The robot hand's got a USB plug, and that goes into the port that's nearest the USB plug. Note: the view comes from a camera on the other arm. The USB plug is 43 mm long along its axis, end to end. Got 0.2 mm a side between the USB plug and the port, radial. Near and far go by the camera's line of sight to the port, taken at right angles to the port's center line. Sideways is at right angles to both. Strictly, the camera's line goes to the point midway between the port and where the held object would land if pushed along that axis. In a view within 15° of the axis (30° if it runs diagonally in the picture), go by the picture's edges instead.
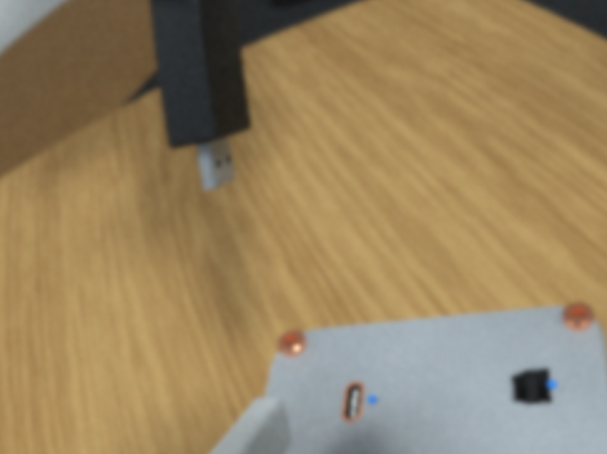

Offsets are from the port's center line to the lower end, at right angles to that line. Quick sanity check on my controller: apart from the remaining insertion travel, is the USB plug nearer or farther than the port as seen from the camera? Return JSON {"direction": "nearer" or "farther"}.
{"direction": "farther"}
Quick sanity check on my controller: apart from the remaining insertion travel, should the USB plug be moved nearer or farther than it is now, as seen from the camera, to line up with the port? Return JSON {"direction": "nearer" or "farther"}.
{"direction": "nearer"}
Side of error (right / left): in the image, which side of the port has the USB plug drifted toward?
Left
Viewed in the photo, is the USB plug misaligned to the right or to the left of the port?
Left
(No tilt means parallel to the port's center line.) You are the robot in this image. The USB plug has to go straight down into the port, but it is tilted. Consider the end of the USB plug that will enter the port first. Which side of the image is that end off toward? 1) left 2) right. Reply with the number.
1
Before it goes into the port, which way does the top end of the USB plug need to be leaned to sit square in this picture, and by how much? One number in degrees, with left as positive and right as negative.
13.5°
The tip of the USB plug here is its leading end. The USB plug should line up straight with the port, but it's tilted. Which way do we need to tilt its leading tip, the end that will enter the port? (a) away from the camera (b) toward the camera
a
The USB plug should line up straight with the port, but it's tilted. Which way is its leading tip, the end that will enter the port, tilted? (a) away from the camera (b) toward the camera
b
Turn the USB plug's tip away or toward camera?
away
